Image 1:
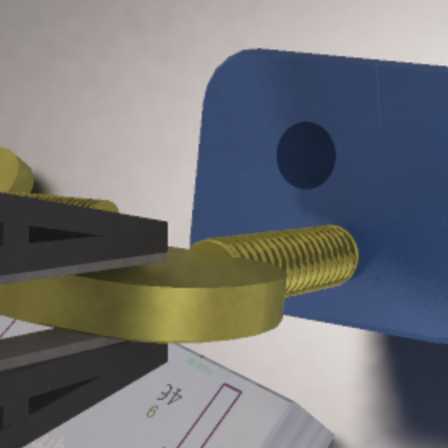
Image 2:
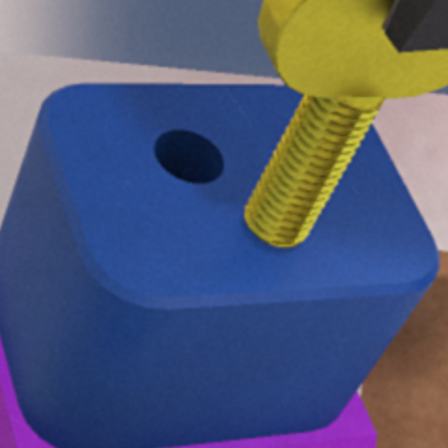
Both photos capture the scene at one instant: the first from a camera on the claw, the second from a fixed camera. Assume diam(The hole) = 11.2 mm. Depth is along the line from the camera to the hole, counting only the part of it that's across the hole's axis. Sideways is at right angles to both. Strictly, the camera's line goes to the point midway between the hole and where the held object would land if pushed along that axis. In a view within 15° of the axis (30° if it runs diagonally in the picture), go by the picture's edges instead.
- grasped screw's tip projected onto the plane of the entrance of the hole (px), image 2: (270, 231)
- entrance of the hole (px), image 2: (189, 156)
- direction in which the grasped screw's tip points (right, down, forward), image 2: [-0.30, 0.67, 0.67]
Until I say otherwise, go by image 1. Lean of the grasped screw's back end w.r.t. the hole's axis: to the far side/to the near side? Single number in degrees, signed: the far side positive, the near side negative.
-0.3
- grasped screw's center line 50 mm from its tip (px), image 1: (72, 299)
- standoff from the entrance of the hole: 1.8 mm
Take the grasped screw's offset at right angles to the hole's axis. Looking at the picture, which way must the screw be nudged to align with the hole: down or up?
Up
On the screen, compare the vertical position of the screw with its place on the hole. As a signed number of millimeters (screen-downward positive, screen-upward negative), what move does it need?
-16.4 mm
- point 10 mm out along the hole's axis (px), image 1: (267, 155)
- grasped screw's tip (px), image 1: (333, 255)
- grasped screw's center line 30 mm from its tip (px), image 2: (356, 75)
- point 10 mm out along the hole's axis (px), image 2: (210, 109)
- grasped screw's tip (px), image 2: (274, 223)
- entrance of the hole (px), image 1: (305, 155)
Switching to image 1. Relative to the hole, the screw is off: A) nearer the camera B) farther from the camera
A
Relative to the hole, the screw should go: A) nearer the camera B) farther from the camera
B
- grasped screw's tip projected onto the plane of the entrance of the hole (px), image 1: (339, 254)
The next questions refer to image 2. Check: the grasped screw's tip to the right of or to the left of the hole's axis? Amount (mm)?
right, 15.7 mm
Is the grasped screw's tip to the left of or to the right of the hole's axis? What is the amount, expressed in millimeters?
right, 15.7 mm
